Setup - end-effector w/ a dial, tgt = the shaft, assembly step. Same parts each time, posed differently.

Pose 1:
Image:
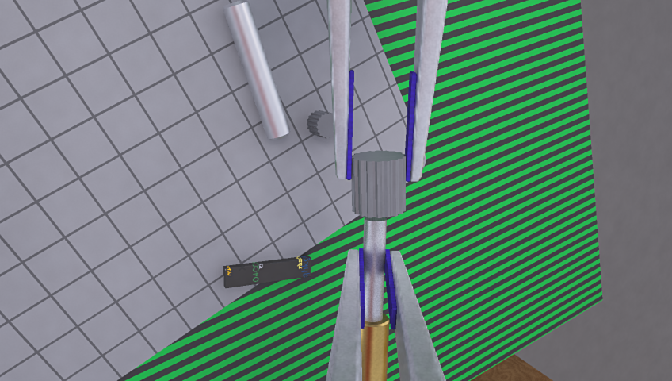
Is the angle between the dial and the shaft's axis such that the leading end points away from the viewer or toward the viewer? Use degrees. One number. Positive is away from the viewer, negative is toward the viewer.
+5
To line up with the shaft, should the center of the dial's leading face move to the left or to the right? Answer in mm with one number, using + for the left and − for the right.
+1
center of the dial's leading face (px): [378, 209]
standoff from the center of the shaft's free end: 4 mm

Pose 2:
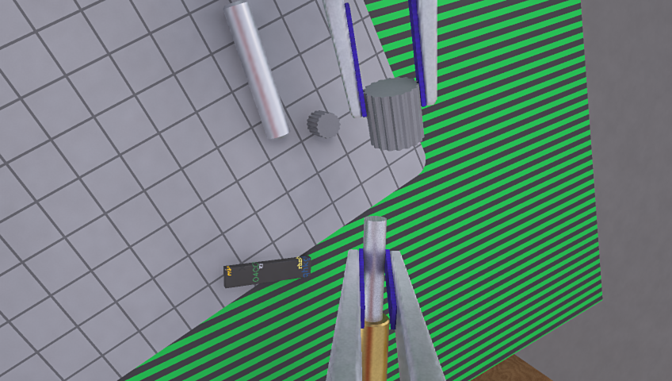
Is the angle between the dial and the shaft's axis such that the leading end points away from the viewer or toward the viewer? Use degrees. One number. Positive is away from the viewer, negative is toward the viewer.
+20
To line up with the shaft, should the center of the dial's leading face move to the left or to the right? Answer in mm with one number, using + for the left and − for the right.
+7
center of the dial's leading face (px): [397, 139]
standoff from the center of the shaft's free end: 28 mm

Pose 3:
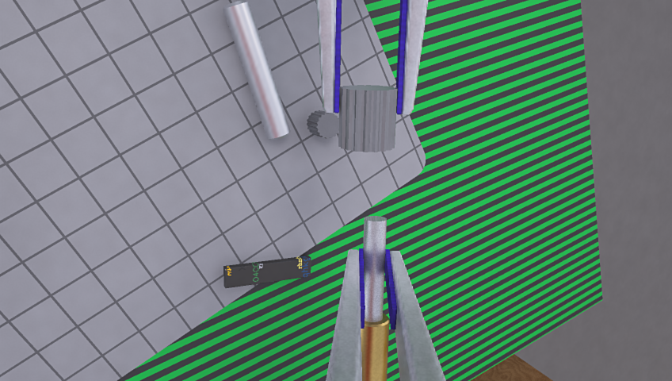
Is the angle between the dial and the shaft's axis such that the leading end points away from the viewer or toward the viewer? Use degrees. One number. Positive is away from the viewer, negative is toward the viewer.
+5
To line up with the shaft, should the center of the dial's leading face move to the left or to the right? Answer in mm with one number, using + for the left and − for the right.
-4
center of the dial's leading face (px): [366, 146]
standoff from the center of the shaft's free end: 27 mm

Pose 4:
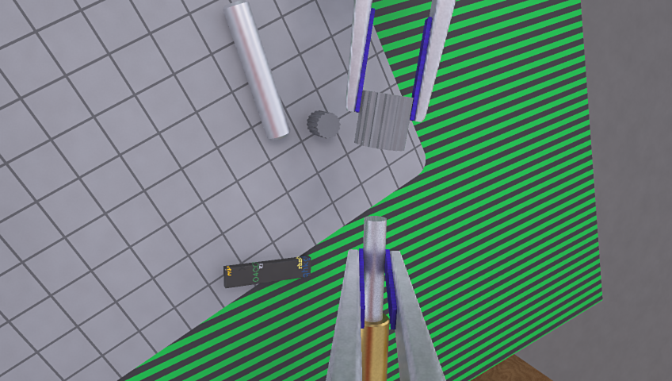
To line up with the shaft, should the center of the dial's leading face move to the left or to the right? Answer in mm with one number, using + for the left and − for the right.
0
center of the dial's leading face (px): [379, 146]
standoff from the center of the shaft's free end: 25 mm

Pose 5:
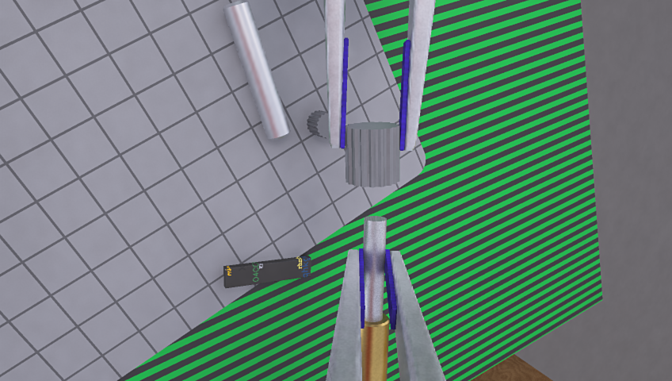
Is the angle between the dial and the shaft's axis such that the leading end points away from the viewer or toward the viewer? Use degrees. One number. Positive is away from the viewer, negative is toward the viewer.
+4
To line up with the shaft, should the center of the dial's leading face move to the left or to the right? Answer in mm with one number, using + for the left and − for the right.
-2
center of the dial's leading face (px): [372, 180]
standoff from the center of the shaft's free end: 14 mm

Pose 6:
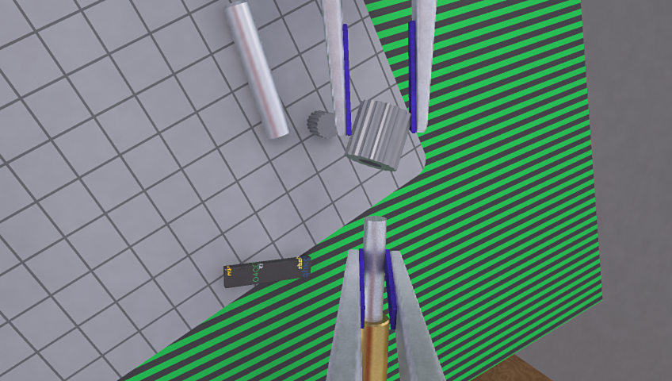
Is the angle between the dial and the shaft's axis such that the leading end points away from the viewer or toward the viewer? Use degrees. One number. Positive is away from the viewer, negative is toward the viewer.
-17
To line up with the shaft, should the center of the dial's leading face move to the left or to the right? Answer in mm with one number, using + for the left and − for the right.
-3
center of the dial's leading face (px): [370, 163]
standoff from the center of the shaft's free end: 20 mm

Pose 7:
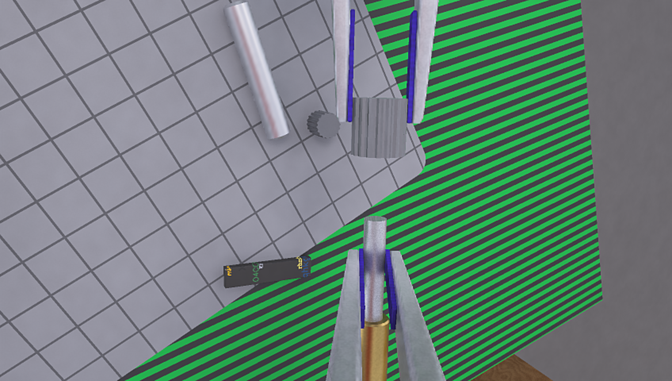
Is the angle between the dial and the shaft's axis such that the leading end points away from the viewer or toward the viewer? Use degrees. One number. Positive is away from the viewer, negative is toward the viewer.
0
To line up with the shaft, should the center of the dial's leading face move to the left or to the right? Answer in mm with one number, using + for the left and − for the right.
0
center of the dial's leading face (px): [377, 154]
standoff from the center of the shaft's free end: 23 mm

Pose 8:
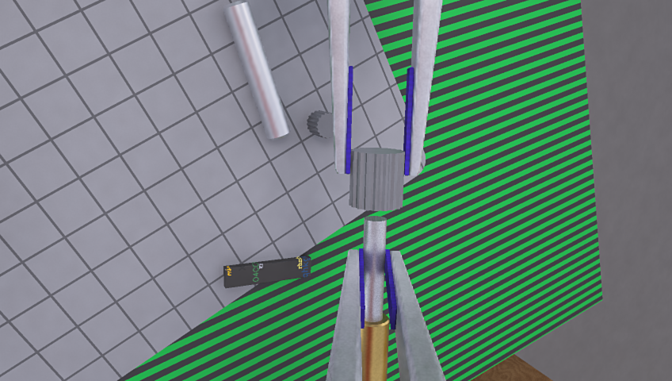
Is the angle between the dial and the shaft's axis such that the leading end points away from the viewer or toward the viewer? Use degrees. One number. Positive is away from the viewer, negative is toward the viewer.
0
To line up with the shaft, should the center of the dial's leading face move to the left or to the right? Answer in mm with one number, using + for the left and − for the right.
0
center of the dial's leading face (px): [375, 205]
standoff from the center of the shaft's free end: 5 mm
